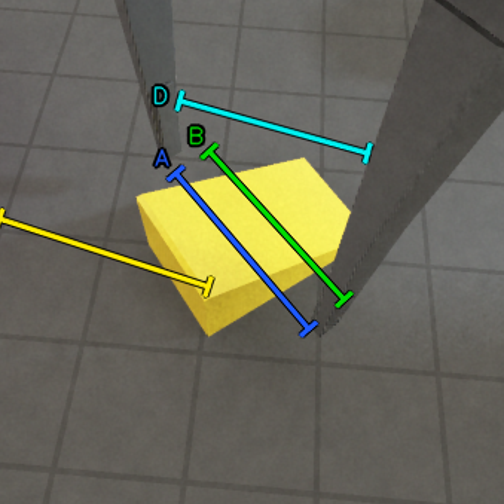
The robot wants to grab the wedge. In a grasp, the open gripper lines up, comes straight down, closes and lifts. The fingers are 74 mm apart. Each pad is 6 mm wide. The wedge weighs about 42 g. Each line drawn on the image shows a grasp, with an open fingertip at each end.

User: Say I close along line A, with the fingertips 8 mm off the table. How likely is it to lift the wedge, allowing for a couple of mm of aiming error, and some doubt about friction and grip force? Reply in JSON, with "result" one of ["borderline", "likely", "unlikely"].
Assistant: {"result": "likely"}
